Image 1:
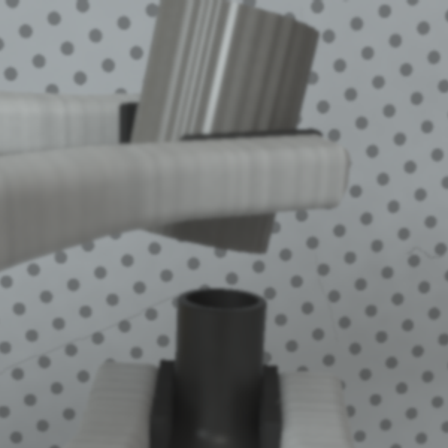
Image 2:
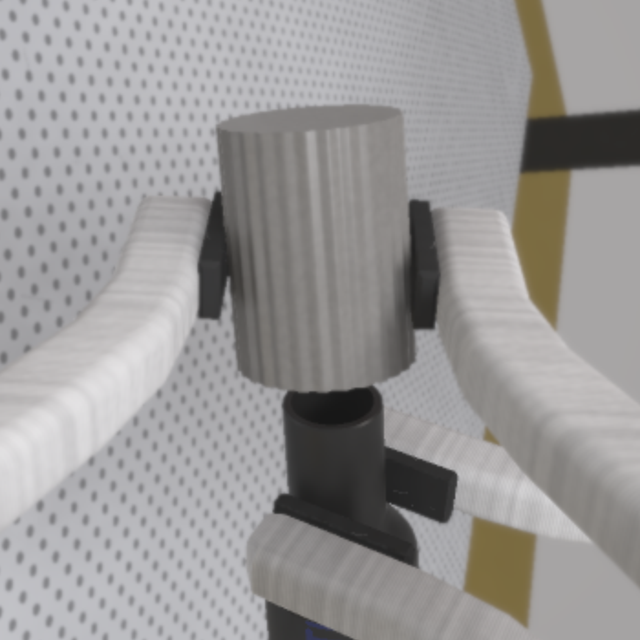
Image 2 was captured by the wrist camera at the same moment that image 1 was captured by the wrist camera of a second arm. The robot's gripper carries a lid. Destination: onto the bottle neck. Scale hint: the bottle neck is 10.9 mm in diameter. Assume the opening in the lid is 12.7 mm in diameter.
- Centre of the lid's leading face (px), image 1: (191, 235)
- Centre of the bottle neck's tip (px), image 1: (222, 298)
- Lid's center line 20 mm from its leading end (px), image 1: (230, 59)
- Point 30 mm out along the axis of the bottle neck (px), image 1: (235, 35)
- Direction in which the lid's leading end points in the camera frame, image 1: [-0.21, 0.95, 0.22]
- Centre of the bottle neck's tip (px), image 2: (332, 400)
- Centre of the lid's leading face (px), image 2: (326, 359)
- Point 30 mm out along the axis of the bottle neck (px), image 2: (319, 139)
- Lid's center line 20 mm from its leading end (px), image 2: (312, 165)
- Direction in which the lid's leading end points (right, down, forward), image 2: [0.08, 0.97, 0.21]
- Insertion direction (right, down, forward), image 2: [0.08, 0.91, 0.41]
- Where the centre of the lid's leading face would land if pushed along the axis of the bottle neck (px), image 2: (329, 423)
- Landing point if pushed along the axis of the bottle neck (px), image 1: (188, 300)

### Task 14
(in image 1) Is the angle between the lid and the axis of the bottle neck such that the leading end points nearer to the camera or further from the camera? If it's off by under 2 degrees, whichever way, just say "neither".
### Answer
Nearer

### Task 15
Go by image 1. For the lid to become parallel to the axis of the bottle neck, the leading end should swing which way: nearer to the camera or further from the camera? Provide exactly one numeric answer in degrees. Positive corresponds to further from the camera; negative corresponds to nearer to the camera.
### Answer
6

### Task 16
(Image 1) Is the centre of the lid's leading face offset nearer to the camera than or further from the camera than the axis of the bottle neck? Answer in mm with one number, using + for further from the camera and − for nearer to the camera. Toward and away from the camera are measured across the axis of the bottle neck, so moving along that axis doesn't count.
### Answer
-1.5

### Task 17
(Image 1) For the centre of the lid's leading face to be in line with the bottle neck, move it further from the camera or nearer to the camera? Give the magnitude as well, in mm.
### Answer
Further, 1.5 mm

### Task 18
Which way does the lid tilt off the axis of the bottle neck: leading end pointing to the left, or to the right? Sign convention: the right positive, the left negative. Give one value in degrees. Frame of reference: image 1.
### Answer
-10

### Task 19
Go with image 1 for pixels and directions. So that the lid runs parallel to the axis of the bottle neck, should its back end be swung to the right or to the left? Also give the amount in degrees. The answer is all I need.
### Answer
Left, 10 degrees
